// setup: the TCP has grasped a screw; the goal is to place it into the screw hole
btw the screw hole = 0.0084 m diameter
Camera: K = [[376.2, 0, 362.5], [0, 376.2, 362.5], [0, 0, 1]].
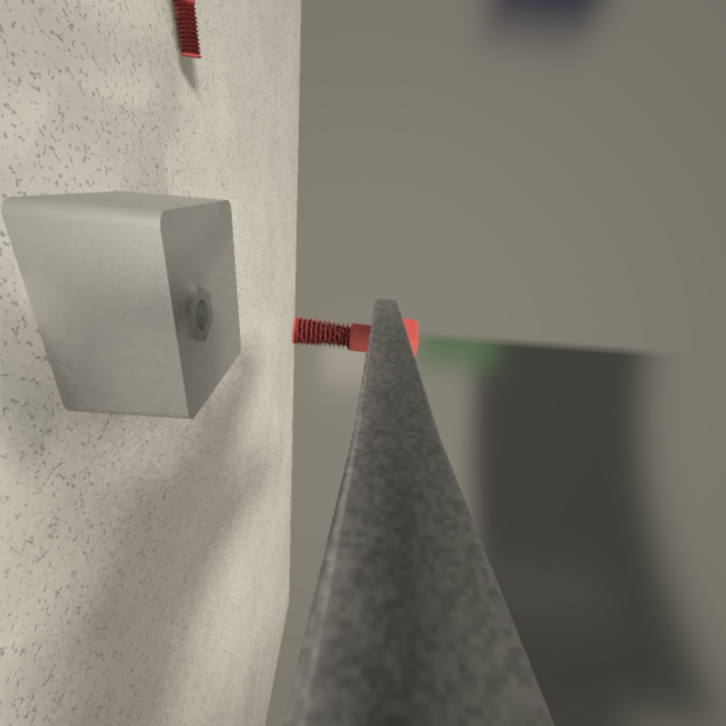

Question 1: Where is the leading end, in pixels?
(294, 330)
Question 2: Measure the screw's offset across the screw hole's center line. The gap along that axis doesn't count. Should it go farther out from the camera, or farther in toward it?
Farther out from the camera, 1.9 mm.
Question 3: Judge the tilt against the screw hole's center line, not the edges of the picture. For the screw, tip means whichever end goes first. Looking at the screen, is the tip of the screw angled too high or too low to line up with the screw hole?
Too high
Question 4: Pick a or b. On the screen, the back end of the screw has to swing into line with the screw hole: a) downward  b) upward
b
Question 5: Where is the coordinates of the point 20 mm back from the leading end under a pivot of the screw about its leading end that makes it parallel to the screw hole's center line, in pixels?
(366, 335)
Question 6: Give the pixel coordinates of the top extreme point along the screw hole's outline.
(202, 299)
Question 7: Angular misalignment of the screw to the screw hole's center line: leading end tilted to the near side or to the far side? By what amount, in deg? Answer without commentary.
2° to the near side
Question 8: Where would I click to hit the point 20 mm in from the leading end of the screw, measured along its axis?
(365, 338)
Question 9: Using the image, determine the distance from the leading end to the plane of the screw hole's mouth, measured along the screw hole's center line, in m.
0.0261
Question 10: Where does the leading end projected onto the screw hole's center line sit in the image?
(295, 321)
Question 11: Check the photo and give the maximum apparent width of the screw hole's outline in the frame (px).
30
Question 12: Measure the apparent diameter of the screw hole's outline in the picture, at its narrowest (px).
12
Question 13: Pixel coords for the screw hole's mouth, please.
(202, 314)
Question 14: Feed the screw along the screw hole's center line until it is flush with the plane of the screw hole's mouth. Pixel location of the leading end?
(199, 323)
